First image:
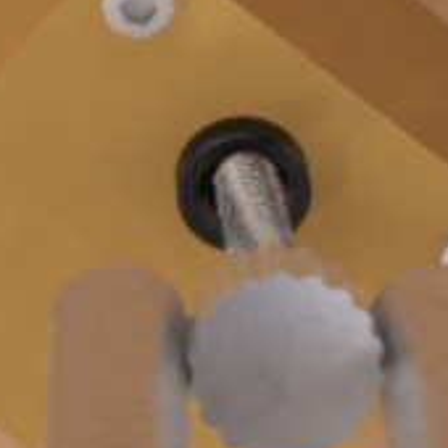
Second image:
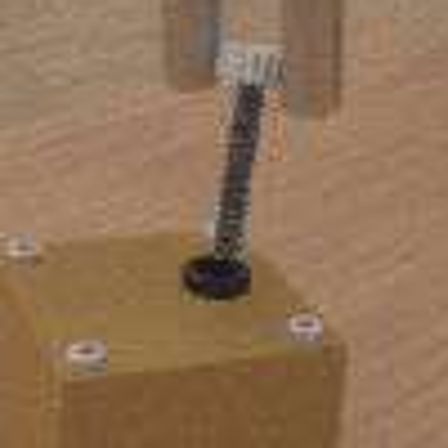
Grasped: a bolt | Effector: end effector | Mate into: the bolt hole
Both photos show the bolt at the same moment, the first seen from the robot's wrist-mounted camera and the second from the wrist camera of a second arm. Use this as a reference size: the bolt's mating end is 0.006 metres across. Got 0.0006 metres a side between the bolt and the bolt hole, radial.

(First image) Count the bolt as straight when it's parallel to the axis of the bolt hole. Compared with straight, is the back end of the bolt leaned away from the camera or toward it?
Toward the camera
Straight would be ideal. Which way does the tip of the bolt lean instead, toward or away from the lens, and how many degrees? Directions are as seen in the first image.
Away from the lens, 11°
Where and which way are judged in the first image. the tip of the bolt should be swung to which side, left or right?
right
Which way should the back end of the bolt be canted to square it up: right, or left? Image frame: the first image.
It should be canted left.
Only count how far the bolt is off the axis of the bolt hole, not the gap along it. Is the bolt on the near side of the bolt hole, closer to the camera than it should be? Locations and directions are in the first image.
Yes
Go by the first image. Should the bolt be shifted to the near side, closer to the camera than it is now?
No
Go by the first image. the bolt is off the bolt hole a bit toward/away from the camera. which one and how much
toward, 2.4 mm
